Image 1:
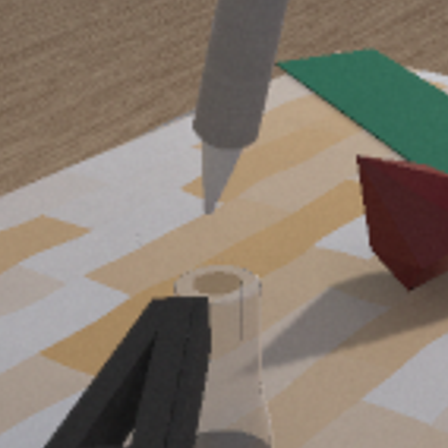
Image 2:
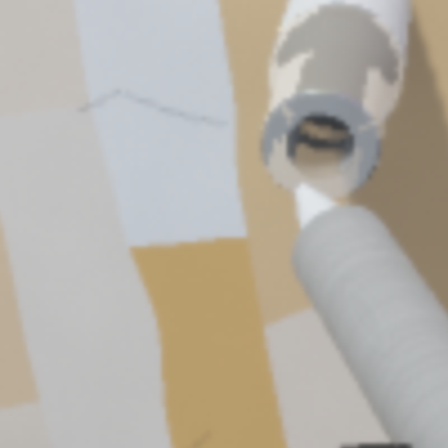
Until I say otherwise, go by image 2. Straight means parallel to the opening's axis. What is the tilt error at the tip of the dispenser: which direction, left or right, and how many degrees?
Left, 18.9°
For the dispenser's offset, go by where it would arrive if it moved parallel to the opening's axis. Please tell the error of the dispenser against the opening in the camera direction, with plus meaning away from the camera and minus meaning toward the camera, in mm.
+0.9 mm
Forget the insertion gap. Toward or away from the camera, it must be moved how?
Toward the camera
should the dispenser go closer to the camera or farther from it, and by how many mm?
closer to the camera, 0.9 mm
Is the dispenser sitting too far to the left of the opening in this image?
Yes
